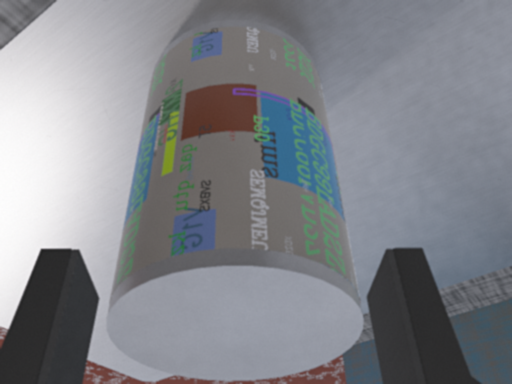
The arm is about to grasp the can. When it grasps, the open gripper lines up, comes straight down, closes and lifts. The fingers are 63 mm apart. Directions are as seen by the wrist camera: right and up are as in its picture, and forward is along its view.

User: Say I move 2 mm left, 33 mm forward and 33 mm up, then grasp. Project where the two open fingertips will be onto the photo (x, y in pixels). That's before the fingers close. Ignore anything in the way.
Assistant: (121, 140) and (340, 142)

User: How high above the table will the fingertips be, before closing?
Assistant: 69 mm

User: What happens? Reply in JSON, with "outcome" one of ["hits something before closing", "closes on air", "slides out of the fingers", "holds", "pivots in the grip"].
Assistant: {"outcome": "slides out of the fingers"}

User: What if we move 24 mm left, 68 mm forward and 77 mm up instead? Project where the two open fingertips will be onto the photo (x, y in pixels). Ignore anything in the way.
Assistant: (86, 27) and (262, 30)

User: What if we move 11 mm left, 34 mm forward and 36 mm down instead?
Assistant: (93, 378) and (310, 376)
